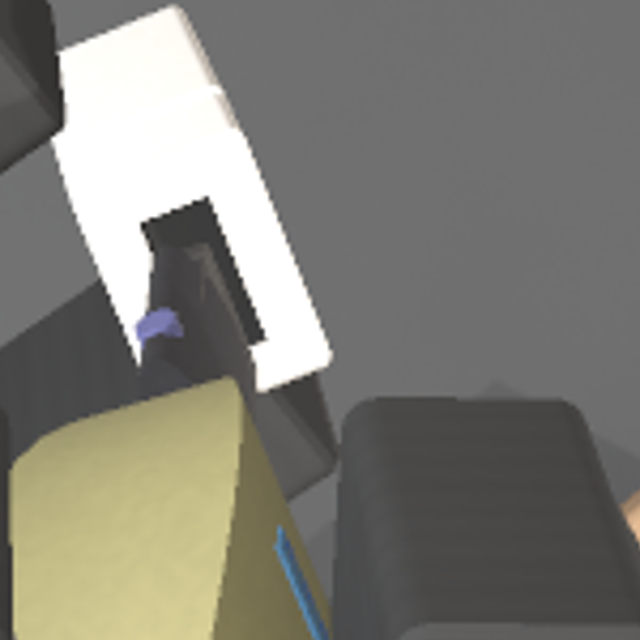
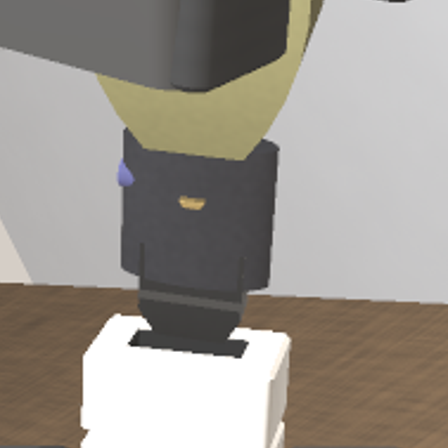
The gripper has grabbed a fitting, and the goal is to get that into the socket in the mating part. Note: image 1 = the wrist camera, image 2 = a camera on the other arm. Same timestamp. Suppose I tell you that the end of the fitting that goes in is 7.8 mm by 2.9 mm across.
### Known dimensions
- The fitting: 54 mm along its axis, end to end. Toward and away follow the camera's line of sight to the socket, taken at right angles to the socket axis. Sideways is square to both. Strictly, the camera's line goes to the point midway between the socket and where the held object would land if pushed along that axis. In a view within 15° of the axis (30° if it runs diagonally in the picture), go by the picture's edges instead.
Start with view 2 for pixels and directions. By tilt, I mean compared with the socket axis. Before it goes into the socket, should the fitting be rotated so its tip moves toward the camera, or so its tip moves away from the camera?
It should be rotated so its tip moves toward the camera.
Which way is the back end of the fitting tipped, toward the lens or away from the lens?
Toward the lens
